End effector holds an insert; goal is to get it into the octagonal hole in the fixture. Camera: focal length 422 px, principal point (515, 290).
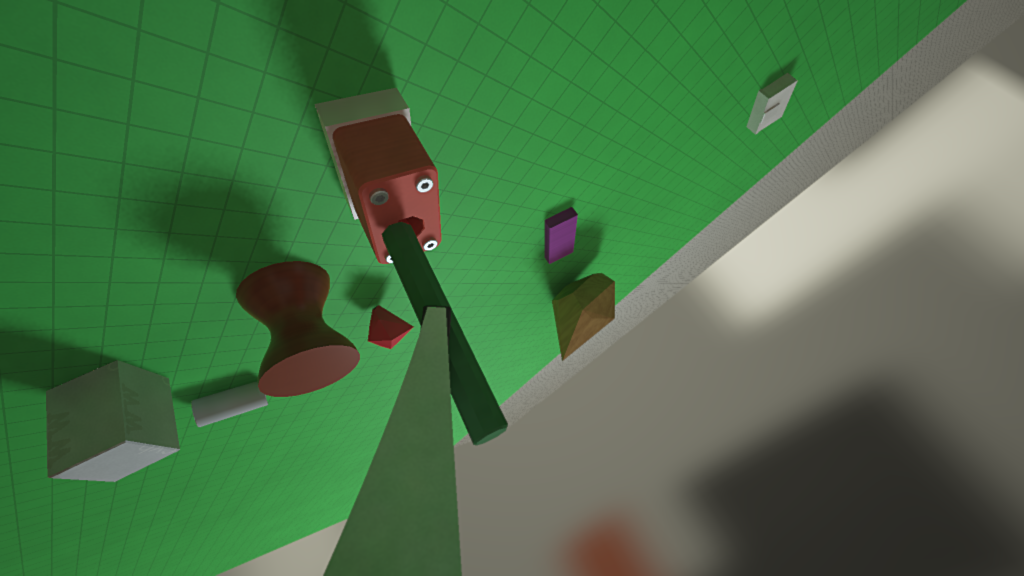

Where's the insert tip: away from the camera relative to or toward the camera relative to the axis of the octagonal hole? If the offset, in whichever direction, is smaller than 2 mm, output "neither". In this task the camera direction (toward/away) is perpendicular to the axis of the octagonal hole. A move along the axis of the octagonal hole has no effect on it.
toward
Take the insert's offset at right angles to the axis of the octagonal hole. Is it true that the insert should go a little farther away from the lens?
Yes
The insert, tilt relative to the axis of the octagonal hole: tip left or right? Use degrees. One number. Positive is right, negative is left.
1.1
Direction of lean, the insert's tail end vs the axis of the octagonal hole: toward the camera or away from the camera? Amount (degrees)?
toward, 0.1 degrees
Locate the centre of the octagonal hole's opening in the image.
(408, 229)
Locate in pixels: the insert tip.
(396, 231)
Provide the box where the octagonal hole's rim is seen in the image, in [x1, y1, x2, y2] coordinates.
[391, 217, 423, 241]
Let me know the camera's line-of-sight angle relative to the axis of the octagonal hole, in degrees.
51.8 degrees
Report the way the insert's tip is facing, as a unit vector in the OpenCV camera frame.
[-0.46, -0.79, 0.42]
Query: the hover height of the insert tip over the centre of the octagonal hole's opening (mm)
3 mm
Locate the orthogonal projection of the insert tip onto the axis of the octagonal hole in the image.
(411, 235)
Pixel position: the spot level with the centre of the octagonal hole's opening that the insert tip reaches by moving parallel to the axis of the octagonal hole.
(393, 225)
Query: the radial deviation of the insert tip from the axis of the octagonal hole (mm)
6 mm
